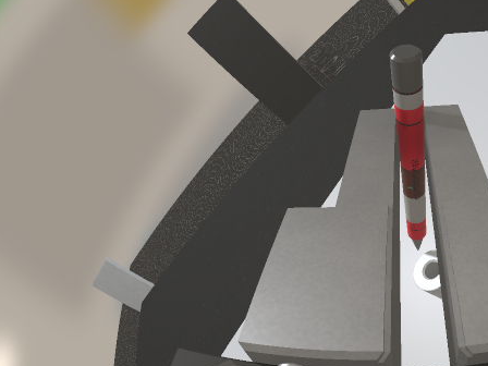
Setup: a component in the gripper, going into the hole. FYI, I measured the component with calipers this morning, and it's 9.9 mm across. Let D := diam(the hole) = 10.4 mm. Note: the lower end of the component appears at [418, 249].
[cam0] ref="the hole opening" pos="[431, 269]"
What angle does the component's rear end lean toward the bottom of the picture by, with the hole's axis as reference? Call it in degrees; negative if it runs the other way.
-20
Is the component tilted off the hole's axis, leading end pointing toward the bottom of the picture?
yes
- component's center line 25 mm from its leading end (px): [416, 229]
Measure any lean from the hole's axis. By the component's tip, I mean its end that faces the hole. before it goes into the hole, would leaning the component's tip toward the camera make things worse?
no
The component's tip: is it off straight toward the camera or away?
Away, by 26°.
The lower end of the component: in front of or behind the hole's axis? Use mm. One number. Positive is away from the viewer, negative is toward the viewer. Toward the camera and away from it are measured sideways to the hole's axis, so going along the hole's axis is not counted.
15
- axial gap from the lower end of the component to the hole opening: 2 mm
